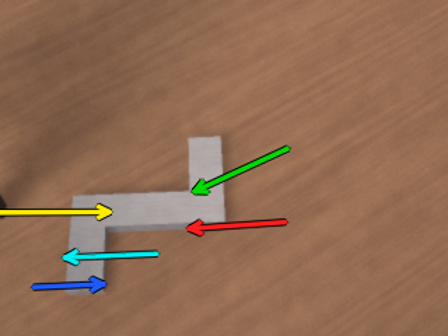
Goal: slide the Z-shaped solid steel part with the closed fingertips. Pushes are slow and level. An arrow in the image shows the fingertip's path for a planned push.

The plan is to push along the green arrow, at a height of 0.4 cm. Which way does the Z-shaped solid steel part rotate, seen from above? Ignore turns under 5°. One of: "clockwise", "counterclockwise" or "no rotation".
no rotation
